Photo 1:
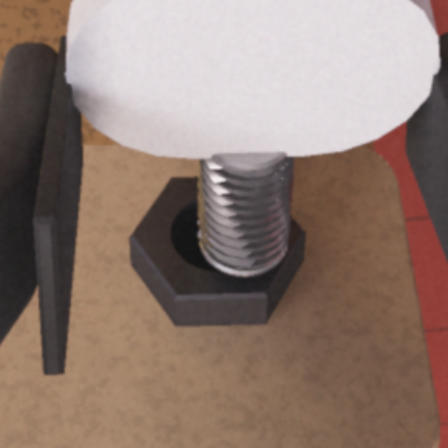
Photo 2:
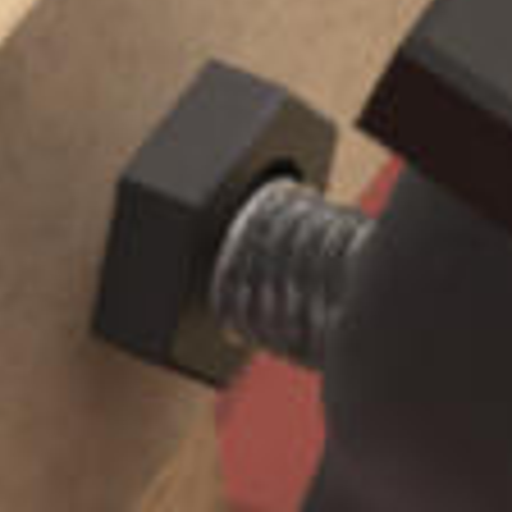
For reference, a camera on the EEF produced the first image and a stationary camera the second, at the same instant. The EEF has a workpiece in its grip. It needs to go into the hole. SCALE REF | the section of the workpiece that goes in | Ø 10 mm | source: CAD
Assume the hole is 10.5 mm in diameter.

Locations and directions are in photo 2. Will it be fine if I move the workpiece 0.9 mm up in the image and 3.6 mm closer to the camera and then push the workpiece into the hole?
No. That move goes the wrong way. Move the workpiece 0.9 mm up in the image and 3.6 mm farther from the camera. Then push it straight in.
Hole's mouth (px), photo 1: (217, 233)
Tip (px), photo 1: (243, 241)
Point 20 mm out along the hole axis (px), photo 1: (219, 111)
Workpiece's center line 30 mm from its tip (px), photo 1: (250, 48)
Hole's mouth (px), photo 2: (257, 242)
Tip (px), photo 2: (252, 256)
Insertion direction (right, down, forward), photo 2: [-0.90, -0.28, 0.35]
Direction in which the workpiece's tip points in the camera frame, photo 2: [-0.90, -0.28, 0.35]
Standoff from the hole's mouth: 1.6 mm
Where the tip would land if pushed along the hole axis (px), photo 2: (228, 247)
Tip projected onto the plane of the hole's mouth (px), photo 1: (243, 250)
